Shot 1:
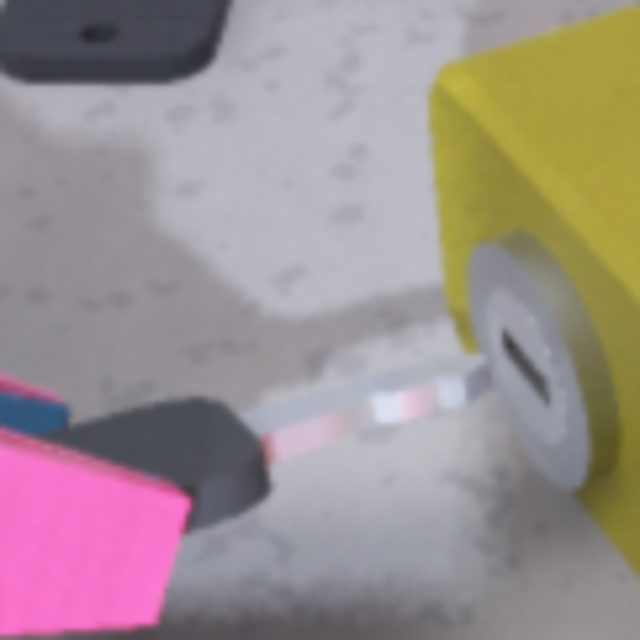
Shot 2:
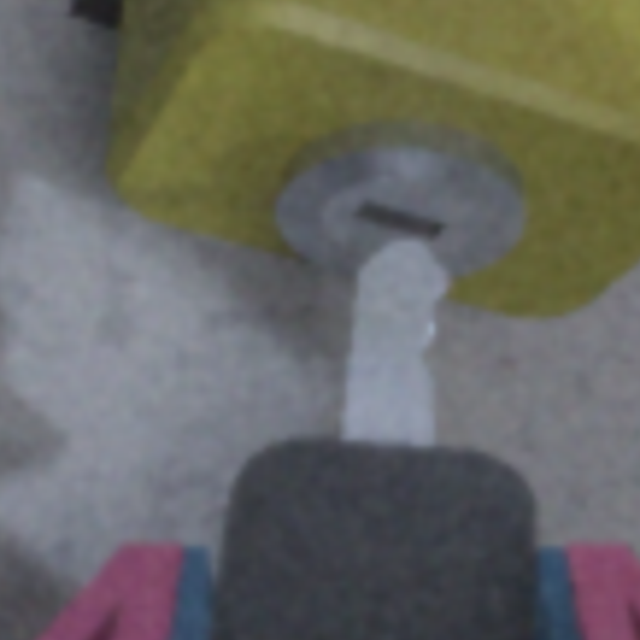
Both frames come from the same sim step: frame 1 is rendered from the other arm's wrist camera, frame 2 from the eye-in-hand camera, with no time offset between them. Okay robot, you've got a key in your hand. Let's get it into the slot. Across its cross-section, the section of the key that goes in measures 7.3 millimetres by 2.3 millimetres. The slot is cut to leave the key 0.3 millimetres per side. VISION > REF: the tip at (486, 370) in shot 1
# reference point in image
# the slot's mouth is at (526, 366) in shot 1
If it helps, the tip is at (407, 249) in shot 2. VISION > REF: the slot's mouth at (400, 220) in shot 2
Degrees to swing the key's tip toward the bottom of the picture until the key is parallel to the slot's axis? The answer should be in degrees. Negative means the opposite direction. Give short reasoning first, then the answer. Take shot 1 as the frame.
Tip at (486, 370)
20 mm back along its center line: (234, 444)
If it were straight, that would be at (242, 463)
The difference has a component of 20.5 px toward the top of the picture
At about 13.44 px/mm, that's 20.5 / 13.44 = 1.5 mm
Its back end leans asin(1.5 / 20) = 4° that way, so its tip points toward the bottom of the picture
=> -4

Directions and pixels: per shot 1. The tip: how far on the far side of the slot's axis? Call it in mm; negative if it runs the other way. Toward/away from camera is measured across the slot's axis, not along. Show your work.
Shot 1: tip at (486, 370), slot at (526, 366)
Shot 2: tip at (407, 249), slot at (400, 220)
Let g be the gap along the axis, d the offset away from shot 1's camera, and s the offset downward in shot 1
s ≈ -0.8 mm
In shot 1 it looks 3.0 mm out along the axis: 0.95 g + 0.31 d = 3.0
In shot 2 it looks 0.6 mm across the axis (right is positive): -0.95 d + 0.32 s = 0.6
Solving: g = 3.5 mm, d = -0.9 mm
=> -0.9

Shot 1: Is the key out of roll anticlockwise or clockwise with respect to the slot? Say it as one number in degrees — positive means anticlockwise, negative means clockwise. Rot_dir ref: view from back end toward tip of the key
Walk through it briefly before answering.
Across its tip, its midline runs from (483, 356) to (489, 384)
Matched to the slot, that would run from (486, 359) to (487, 381)
So it's rolled about 26° anticlockwise
=> 26

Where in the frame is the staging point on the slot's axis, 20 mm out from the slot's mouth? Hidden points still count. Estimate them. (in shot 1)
(287, 457)

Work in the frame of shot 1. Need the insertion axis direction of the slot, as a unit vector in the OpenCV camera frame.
[0.83, -0.32, 0.46]

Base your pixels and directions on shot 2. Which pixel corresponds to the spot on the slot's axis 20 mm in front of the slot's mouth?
(394, 436)

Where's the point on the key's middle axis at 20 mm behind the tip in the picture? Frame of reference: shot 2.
(387, 463)

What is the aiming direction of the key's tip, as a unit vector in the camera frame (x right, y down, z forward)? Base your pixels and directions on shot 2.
[0.08, -0.86, 0.49]

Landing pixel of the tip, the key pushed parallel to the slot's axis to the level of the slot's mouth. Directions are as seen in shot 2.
(407, 214)

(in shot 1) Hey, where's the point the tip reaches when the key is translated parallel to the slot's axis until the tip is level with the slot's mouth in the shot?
(525, 355)
